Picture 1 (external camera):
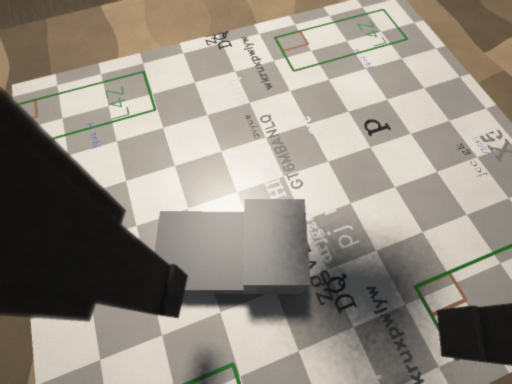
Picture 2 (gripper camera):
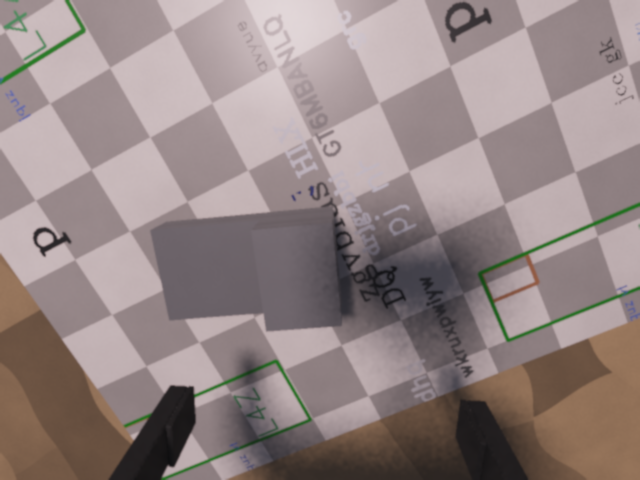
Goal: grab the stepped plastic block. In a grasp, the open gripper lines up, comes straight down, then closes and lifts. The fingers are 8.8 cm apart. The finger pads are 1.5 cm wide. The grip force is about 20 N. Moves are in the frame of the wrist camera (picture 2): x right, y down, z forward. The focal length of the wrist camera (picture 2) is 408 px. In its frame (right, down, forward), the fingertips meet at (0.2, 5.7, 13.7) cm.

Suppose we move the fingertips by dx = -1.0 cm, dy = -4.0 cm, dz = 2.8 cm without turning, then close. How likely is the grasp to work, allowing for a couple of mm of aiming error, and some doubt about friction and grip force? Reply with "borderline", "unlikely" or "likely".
likely

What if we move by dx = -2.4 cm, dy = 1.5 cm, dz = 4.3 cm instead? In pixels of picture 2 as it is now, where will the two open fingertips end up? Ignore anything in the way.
(170, 400) and (368, 410)

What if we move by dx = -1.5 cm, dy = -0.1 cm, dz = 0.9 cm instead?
(162, 390) and (407, 402)

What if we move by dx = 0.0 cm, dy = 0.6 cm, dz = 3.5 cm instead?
(220, 385) and (429, 395)

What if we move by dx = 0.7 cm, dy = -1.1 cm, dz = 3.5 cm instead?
(237, 344) and (445, 354)
